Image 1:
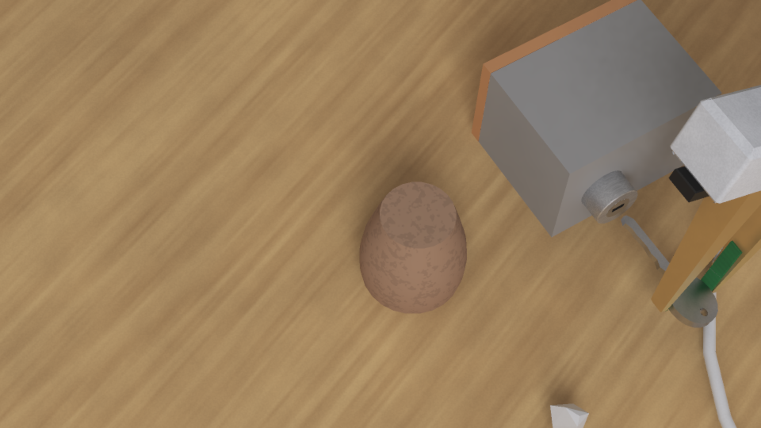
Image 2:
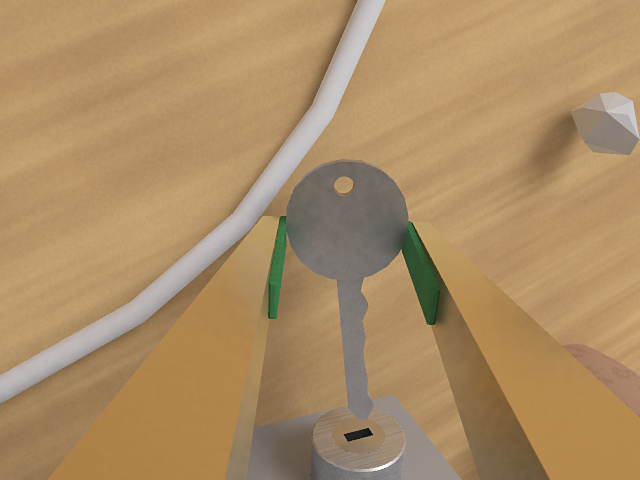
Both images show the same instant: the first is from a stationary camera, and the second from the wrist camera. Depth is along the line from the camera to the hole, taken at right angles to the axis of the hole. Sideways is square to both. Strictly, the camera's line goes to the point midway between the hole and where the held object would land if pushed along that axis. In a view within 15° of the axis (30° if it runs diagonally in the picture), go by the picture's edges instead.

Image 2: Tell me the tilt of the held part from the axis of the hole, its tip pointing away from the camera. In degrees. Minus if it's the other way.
-4

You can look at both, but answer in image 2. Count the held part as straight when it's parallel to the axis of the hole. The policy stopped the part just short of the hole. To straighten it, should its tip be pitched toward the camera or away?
Its tip should be pitched away from the camera.

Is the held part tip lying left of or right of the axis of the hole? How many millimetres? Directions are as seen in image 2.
Right, 0.7 mm

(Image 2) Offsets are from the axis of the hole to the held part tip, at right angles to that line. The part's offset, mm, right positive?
0.7 mm

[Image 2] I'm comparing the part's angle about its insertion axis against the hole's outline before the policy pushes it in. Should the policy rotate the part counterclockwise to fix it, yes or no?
Yes.

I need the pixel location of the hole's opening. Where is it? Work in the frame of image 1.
(617, 207)

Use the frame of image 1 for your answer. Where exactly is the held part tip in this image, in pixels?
(623, 217)

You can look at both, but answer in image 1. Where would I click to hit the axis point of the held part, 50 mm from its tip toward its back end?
(696, 307)

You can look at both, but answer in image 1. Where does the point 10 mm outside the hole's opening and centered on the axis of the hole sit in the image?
(631, 224)

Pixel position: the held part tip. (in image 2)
(362, 415)

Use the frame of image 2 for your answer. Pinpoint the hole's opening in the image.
(358, 434)

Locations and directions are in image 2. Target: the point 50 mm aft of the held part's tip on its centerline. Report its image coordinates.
(345, 201)

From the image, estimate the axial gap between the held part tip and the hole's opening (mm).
5.2 mm

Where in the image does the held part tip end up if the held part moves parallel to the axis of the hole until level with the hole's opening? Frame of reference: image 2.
(361, 434)

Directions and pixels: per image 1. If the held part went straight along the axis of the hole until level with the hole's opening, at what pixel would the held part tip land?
(616, 208)

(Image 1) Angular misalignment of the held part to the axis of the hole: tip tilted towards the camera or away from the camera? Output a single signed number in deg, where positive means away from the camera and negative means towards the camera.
-8

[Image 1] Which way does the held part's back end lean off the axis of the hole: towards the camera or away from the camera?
Away
